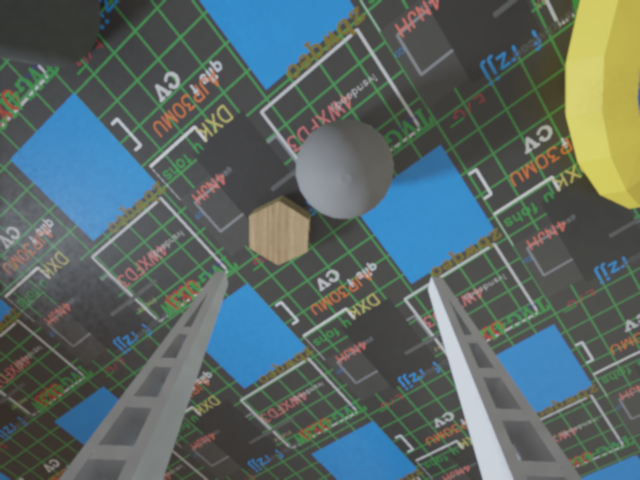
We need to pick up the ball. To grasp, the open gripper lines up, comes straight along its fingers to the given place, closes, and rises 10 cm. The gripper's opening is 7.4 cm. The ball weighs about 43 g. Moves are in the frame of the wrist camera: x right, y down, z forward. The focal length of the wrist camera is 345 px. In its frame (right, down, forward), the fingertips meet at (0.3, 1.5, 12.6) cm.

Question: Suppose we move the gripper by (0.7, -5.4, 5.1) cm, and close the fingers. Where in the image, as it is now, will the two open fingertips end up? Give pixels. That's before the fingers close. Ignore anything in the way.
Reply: (266, 161) and (411, 163)

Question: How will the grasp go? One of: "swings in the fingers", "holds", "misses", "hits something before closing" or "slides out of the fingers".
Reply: holds

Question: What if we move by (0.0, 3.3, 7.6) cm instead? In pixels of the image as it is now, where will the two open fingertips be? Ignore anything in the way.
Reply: (261, 319) and (388, 322)

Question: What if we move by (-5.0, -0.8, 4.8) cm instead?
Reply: (153, 250) and (299, 254)
